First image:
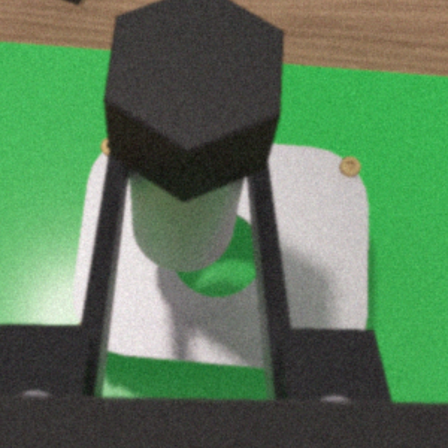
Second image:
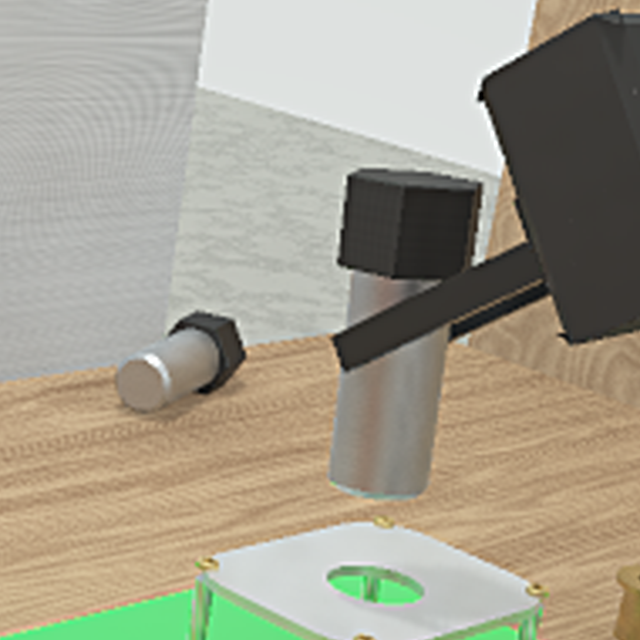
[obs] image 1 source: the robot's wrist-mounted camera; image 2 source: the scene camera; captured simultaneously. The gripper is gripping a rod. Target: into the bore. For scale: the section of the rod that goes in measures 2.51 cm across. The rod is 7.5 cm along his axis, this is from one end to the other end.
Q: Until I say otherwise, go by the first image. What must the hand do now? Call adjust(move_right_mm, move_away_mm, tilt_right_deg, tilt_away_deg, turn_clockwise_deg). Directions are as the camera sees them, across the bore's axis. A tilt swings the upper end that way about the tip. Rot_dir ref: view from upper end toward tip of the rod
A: adjust(9.6, 1.8, -1, -5, 0)

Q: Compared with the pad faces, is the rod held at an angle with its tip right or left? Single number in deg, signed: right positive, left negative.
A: -2

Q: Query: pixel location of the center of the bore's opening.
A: [216, 252]

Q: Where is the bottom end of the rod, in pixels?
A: [182, 226]

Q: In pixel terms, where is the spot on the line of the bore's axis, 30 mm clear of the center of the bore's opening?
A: [221, 220]

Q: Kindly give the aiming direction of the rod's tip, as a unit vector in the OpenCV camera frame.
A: [-0.03, 0.46, 0.89]

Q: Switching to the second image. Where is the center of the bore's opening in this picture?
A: [375, 584]

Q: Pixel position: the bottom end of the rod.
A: [376, 488]

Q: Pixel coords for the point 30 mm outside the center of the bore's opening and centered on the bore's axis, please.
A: [396, 474]

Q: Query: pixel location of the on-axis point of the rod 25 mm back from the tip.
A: [389, 389]

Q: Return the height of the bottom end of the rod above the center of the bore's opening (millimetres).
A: 28.3

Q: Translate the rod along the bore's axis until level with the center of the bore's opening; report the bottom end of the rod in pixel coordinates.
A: [357, 593]

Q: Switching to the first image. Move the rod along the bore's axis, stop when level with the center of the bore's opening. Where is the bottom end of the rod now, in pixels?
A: [182, 256]

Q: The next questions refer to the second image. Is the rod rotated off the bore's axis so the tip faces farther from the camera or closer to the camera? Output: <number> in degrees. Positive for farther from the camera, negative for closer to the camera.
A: -4

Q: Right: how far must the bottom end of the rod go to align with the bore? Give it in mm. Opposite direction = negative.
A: 4.2

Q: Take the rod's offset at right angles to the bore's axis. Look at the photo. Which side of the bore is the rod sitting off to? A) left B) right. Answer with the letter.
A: A
